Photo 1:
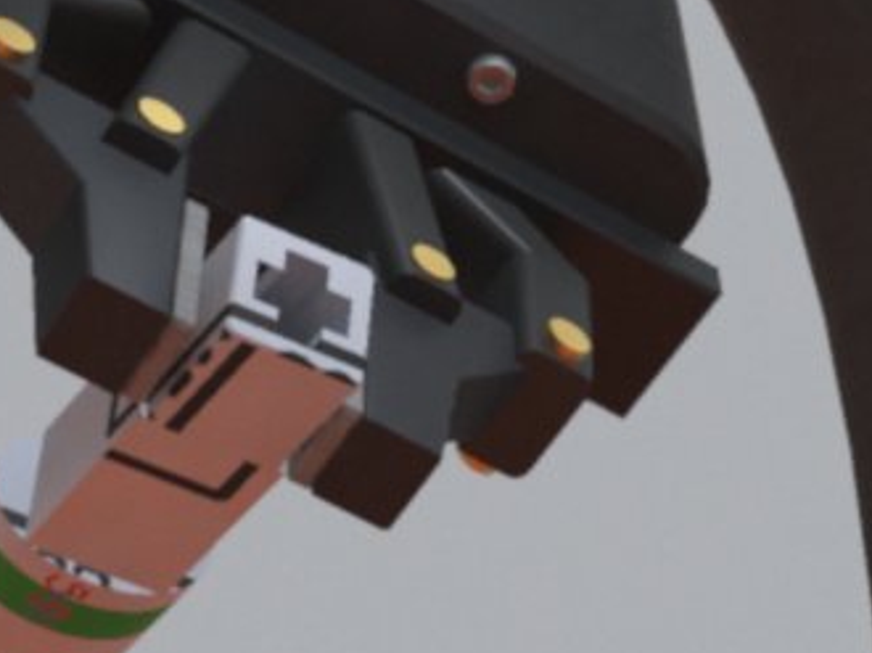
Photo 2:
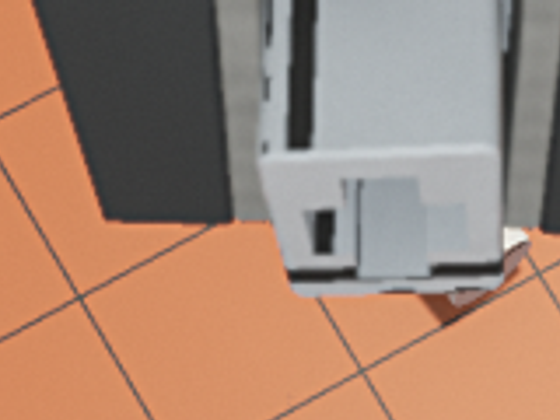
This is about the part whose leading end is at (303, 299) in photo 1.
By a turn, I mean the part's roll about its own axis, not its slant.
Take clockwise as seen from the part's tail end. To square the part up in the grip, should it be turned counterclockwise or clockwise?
Counterclockwise
